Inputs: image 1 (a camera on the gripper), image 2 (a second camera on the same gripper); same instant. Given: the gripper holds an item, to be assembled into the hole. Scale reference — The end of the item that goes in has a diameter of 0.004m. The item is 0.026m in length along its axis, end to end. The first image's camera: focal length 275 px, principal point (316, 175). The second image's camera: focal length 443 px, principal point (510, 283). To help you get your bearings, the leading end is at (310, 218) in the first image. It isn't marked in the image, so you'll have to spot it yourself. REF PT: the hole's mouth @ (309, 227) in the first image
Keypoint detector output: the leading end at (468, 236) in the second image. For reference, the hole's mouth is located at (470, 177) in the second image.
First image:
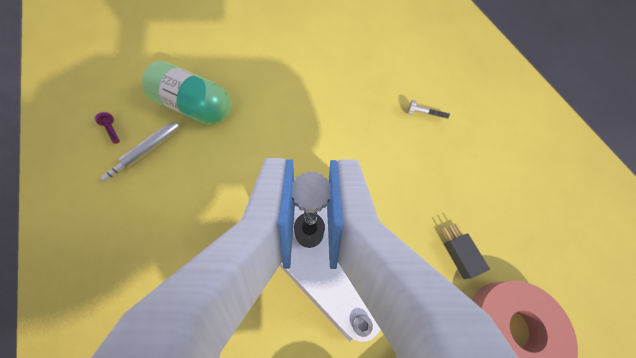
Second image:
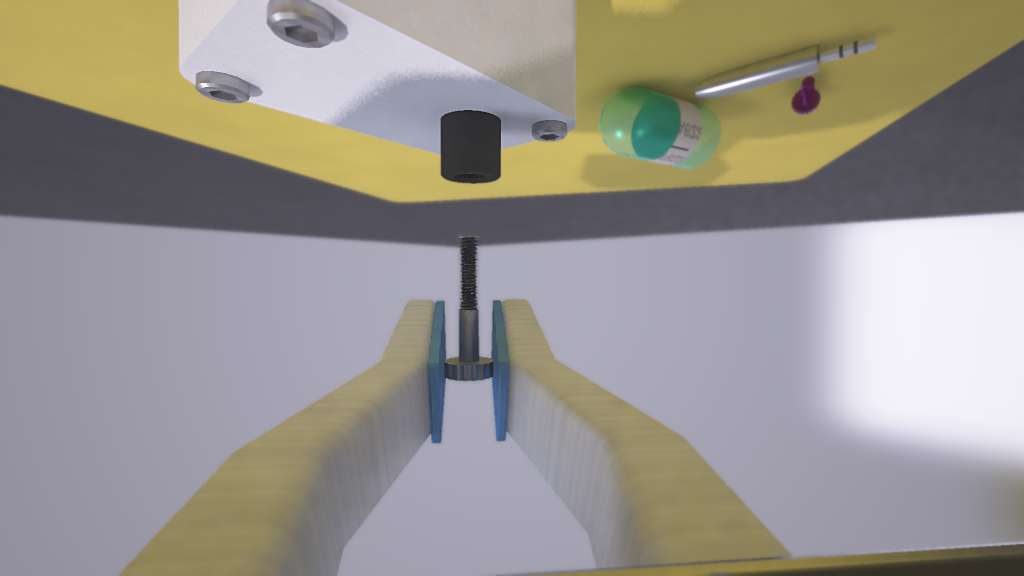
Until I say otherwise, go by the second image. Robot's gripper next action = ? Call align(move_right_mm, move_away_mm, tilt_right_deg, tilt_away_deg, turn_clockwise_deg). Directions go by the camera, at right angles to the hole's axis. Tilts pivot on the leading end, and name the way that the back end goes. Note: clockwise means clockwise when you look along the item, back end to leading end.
align(0.4, -0.1, 0, 0, 0)
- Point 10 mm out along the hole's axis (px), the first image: (309, 219)
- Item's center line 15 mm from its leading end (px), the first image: (311, 204)
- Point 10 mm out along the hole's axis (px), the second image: (470, 231)
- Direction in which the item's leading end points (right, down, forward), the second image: [0.00, -1.00, -0.01]
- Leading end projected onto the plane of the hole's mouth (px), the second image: (468, 178)
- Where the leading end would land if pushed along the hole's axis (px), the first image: (310, 226)
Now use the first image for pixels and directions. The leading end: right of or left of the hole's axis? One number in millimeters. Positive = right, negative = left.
0.4
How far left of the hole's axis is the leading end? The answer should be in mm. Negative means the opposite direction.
-0.4
